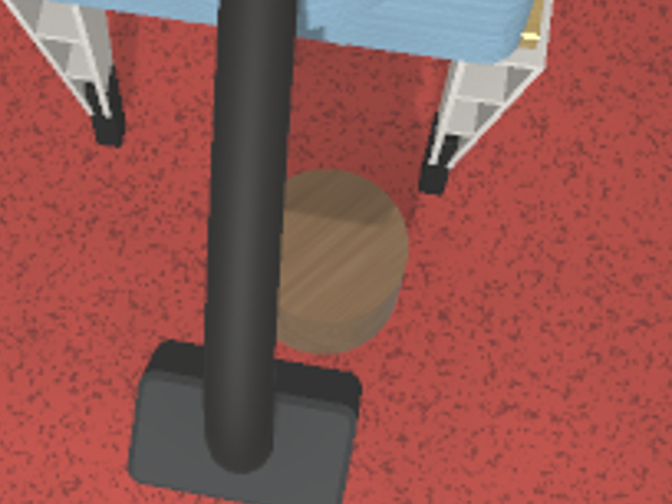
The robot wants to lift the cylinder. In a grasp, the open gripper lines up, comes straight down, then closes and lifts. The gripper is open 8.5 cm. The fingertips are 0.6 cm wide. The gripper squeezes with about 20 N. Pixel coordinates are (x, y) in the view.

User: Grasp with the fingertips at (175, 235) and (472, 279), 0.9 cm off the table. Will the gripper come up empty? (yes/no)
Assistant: no
